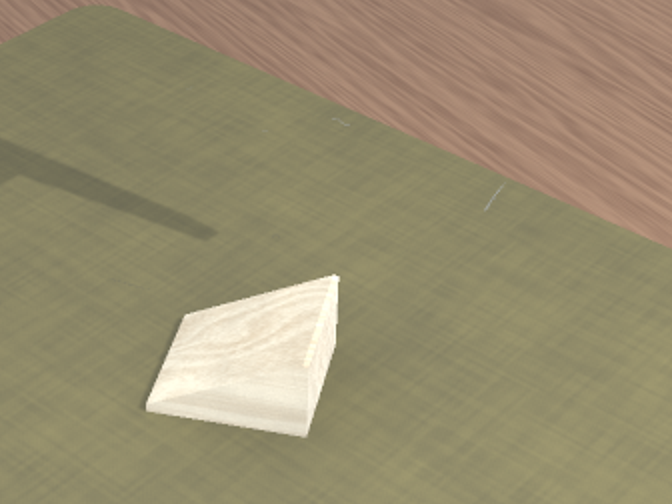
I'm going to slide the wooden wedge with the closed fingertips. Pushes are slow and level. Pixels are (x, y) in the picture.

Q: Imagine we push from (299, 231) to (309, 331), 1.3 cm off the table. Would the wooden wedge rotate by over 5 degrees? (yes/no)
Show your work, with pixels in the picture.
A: In the picture, it goes mostly down.
The center of mass is at (264, 356).
The push's line passes right of the center of mass.
Pushing down, right of the center of mass, turns it clockwise.
Answer: yes
